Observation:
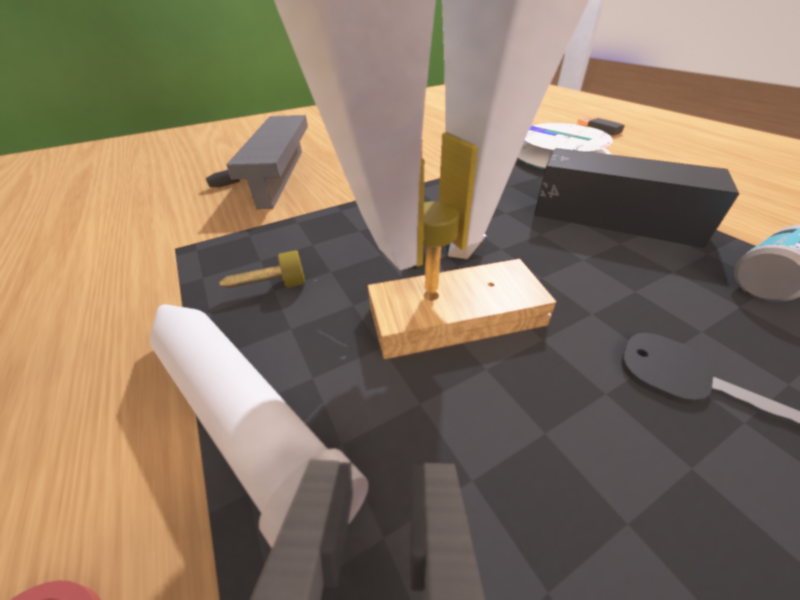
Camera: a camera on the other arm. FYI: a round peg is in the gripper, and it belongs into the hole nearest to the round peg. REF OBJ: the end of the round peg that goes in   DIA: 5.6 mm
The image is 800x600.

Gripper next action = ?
It's lined up and straight, so push it straight in.
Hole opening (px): (431, 295)
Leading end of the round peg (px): (431, 293)
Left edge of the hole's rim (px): (423, 295)
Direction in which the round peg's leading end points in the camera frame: [0.03, 0.75, 0.66]
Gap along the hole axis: 1.0 mm
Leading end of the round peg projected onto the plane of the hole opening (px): (431, 295)
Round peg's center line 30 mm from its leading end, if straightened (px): (434, 229)
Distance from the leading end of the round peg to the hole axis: 0.1 mm
